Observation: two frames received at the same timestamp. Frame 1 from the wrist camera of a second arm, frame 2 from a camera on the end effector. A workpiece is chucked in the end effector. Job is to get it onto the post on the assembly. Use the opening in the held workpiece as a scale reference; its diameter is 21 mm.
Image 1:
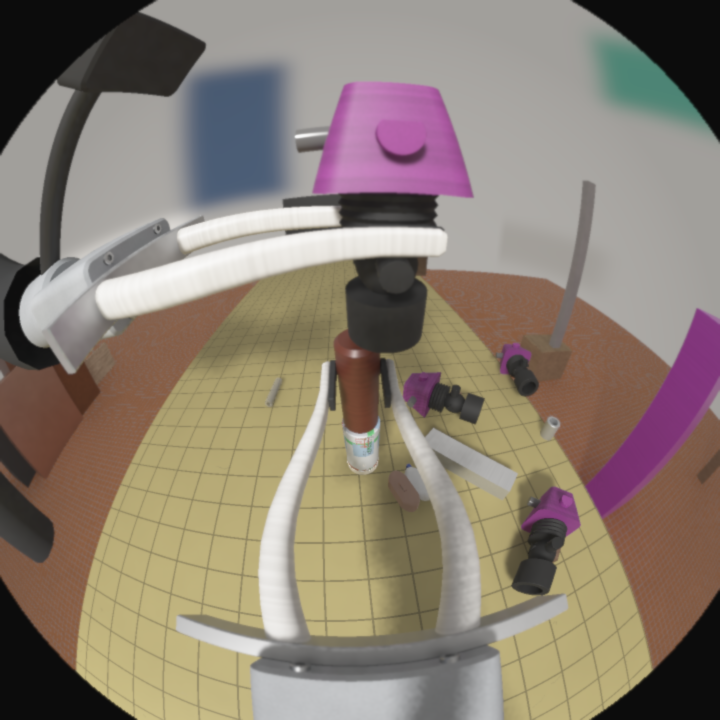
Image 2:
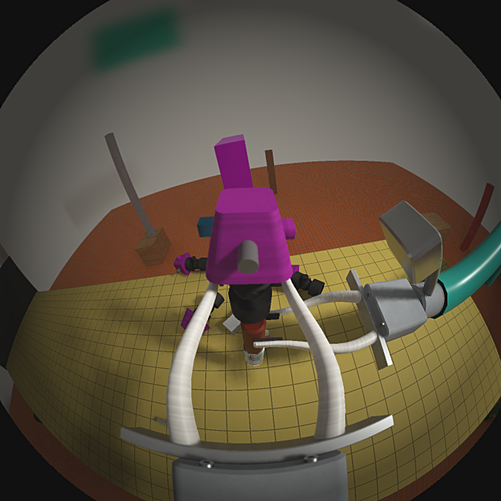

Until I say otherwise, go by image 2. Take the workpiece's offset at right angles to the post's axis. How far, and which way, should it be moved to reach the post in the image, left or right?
2 mm right
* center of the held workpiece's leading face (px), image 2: [250, 306]
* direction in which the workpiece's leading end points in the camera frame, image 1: [0.02, 0.73, 0.69]
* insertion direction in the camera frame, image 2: [0.01, 0.73, 0.68]
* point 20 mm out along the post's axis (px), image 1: [354, 295]
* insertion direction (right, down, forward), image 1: [0.02, 0.73, 0.69]
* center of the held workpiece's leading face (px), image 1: [385, 330]
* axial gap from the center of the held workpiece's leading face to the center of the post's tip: 2 mm

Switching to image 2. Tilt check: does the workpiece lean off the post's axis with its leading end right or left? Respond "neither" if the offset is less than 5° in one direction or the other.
neither
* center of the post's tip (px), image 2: [253, 321]
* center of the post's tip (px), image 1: [356, 338]
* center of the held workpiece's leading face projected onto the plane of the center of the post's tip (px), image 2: [250, 307]

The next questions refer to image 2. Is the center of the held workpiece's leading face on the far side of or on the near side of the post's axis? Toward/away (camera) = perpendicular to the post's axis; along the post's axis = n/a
far side

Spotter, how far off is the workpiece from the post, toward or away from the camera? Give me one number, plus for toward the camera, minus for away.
-12 mm
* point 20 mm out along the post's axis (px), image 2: [253, 308]
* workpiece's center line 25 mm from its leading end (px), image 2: [250, 287]
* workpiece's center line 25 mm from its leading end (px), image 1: [386, 275]
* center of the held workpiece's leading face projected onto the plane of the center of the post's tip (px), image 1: [384, 334]

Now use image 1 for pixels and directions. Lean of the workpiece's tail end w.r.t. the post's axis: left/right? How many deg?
0.0°
